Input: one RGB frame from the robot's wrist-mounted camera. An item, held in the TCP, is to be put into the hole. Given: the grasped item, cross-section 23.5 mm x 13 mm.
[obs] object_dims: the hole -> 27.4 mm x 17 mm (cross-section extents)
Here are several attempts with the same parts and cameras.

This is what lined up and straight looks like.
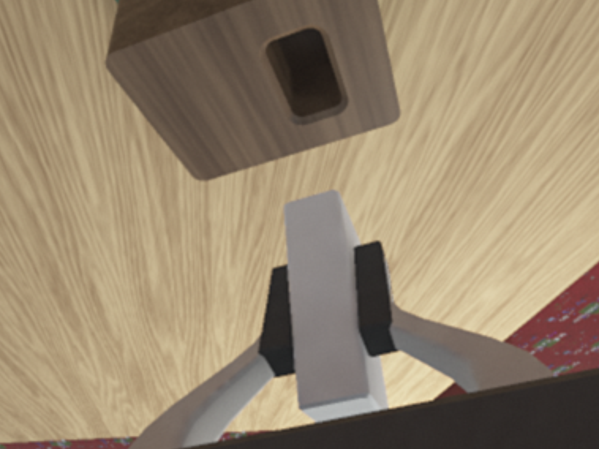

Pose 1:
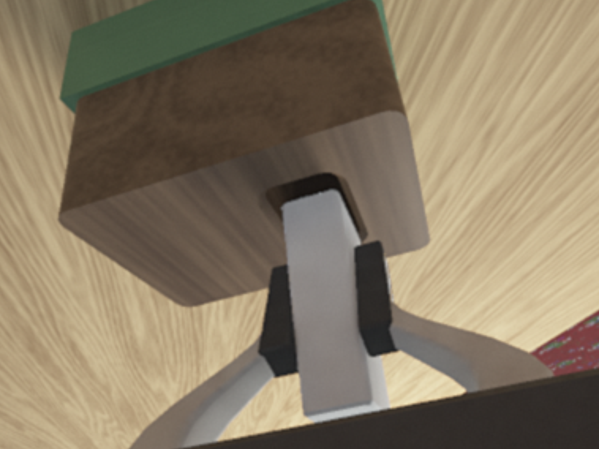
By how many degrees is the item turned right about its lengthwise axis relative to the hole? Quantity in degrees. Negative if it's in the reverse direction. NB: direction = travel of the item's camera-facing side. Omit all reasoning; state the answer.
0

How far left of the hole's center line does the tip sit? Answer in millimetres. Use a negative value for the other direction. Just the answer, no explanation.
-1.5

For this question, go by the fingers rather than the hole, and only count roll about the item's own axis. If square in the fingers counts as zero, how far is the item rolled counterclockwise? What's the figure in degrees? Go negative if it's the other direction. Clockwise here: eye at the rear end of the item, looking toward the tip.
0

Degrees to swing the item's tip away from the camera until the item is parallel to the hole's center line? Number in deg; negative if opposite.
0

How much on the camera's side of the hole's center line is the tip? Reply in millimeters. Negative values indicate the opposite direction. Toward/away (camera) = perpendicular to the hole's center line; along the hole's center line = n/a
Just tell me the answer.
-0.6
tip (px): [323, 223]
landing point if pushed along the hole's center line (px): [323, 220]

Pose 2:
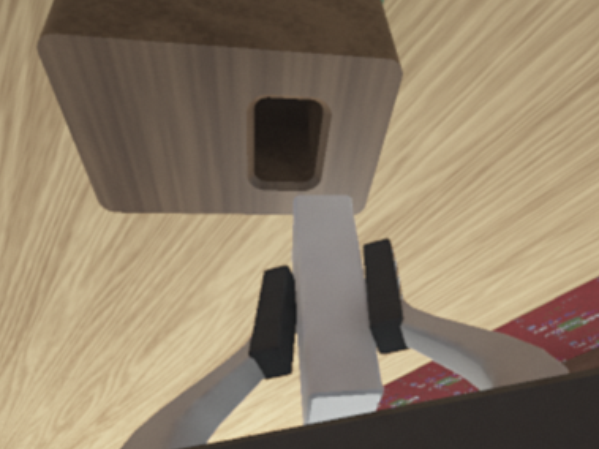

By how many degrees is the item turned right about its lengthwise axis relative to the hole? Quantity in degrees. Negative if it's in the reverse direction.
-2

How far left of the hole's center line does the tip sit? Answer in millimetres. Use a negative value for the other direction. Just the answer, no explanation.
-6.1

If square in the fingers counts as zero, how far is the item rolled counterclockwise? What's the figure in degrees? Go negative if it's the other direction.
-22

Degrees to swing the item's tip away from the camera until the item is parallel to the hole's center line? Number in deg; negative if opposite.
-2

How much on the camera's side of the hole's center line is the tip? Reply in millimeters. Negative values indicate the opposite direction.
-4.3
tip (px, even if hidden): [319, 228]
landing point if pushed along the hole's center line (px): [311, 159]

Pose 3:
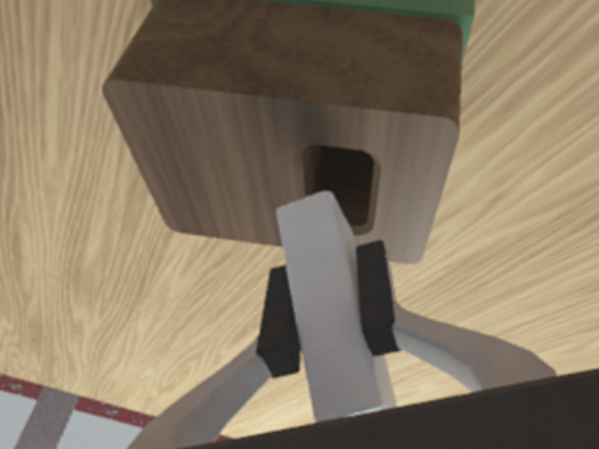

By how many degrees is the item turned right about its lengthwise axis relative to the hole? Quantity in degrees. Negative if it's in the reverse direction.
-17

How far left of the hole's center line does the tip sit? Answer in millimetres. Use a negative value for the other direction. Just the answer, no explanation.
2.9

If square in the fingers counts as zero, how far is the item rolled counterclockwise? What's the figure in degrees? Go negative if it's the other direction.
1

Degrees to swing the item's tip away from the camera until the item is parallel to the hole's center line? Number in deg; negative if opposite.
3

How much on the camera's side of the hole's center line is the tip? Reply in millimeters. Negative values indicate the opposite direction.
0.1
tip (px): [317, 223]
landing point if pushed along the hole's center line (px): [324, 191]

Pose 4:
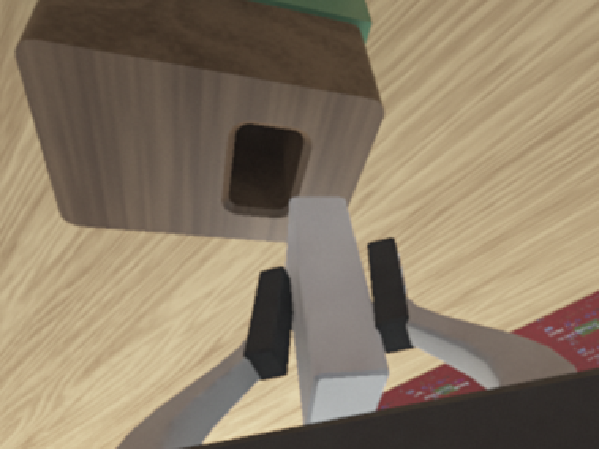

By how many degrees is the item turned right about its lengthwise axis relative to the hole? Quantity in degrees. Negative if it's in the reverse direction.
-7

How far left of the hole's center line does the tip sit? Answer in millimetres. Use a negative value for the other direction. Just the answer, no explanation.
-10.8

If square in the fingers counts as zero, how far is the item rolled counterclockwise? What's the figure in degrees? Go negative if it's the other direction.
-24

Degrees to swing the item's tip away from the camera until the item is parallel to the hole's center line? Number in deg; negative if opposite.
-6

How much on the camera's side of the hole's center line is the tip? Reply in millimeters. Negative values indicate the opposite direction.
-2.9
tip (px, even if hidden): [313, 234]
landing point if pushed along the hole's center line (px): [306, 180]

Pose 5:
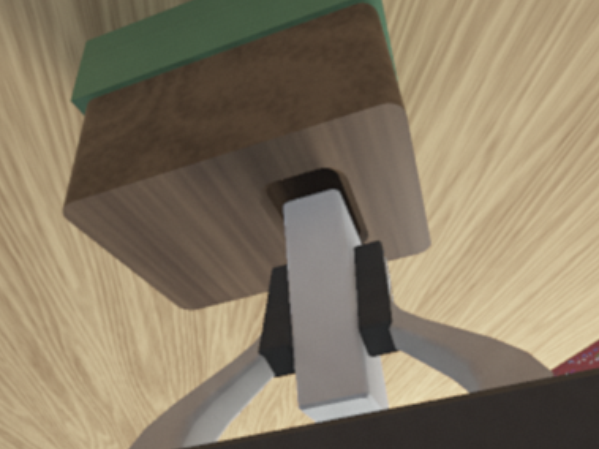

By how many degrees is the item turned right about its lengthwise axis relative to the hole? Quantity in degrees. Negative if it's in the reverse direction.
0

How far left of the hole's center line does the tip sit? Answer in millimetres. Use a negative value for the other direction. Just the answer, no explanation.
-1.5

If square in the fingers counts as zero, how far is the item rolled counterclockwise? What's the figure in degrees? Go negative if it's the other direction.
0

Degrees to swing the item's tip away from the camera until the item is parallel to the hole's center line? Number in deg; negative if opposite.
0

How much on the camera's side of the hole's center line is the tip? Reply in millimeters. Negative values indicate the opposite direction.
-0.9
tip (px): [324, 225]
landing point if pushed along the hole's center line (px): [324, 220]

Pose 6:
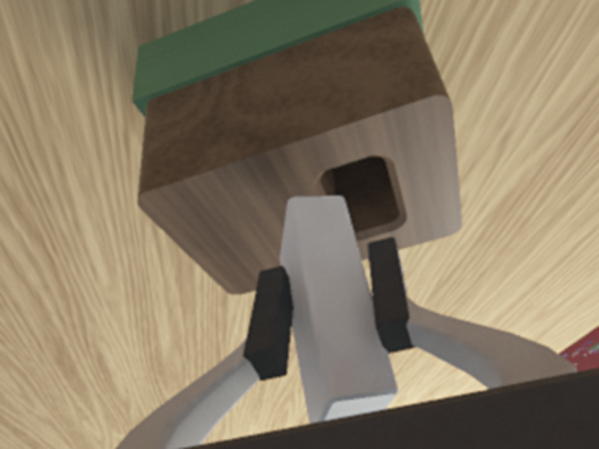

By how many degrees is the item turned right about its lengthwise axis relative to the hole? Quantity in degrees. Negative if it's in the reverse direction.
27

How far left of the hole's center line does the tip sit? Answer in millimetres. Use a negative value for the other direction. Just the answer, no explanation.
14.5

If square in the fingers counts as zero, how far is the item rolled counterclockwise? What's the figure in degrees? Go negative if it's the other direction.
-27

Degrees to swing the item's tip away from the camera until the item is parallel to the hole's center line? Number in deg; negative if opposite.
0

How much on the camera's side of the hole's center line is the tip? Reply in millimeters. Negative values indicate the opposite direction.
6.8
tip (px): [309, 229]
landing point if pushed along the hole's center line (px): [304, 196]

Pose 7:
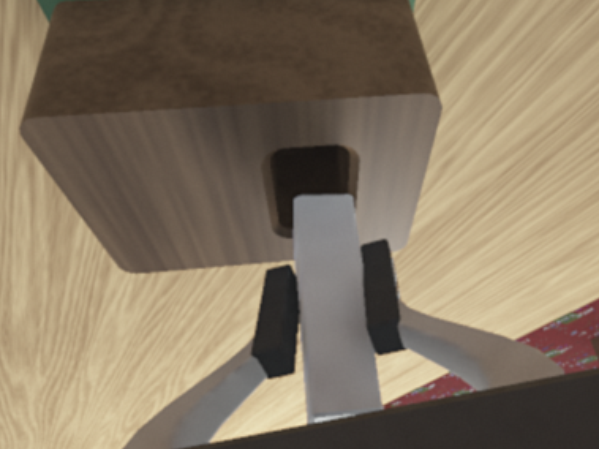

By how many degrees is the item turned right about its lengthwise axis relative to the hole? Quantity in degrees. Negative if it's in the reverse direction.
4

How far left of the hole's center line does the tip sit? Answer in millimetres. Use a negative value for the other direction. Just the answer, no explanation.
-1.3

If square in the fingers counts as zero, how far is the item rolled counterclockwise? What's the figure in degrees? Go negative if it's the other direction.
-20

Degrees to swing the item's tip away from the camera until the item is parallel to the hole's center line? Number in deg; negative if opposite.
4

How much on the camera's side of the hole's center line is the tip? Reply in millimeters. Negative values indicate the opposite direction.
-7.1
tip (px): [320, 222]
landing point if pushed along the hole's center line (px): [320, 216]
